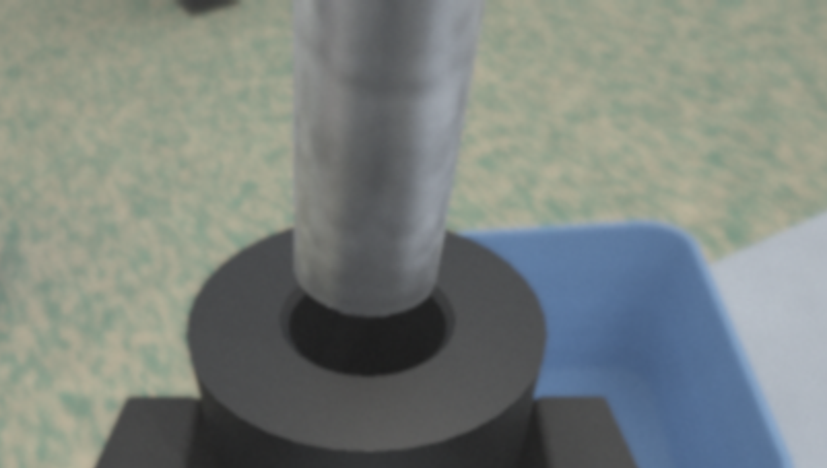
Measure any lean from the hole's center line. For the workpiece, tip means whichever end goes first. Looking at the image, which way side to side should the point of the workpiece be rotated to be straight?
Right

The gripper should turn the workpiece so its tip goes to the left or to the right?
So the tip goes to the right.

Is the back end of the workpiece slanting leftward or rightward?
It slants rightward.
